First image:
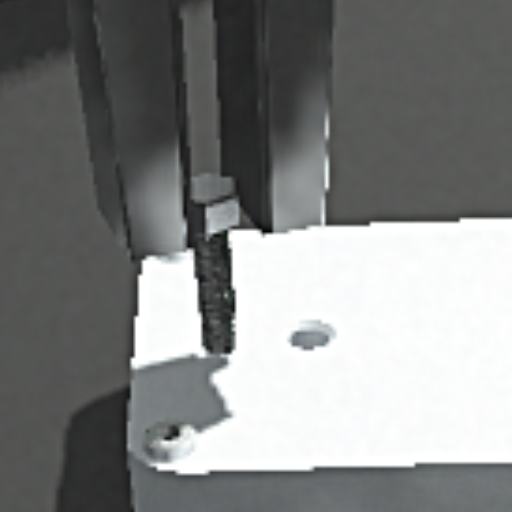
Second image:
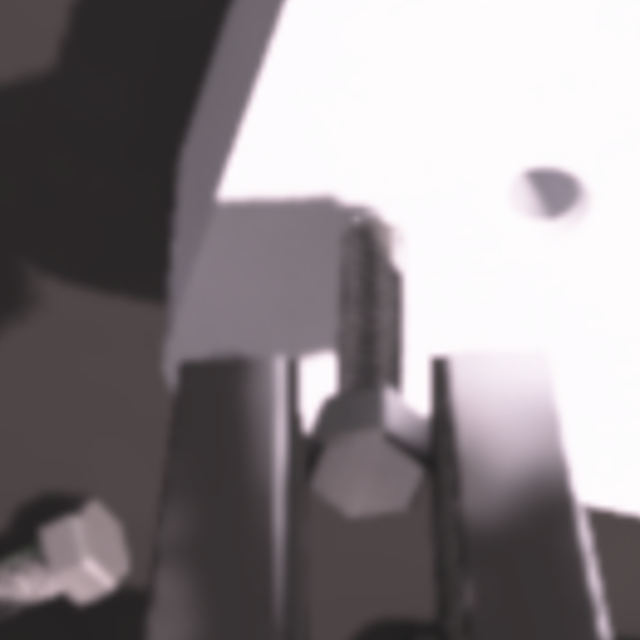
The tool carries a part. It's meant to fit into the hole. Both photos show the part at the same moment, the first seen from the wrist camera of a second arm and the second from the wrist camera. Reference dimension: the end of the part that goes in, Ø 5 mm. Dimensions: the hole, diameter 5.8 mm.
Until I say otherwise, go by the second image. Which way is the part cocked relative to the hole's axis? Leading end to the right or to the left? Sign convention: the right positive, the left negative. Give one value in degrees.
2
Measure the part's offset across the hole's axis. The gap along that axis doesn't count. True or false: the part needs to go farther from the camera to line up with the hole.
False
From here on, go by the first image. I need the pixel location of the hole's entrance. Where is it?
(308, 334)
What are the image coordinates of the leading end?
(221, 346)
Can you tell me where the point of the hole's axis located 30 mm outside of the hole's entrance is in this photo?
(304, 123)
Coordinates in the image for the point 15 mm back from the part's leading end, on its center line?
(211, 244)
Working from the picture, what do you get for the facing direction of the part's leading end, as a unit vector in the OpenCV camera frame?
[0.09, 0.79, 0.61]
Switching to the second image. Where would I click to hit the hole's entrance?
(542, 202)
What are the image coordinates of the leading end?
(373, 237)
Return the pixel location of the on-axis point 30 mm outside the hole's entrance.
(578, 527)
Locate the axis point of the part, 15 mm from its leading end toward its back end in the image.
(369, 389)
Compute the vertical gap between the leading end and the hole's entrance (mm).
2
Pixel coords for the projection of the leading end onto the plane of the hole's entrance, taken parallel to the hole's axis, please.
(373, 220)
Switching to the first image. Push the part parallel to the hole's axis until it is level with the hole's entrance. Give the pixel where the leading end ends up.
(221, 358)
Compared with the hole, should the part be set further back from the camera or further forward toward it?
Further back
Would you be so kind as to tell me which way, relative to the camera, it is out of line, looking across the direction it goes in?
Toward the camera
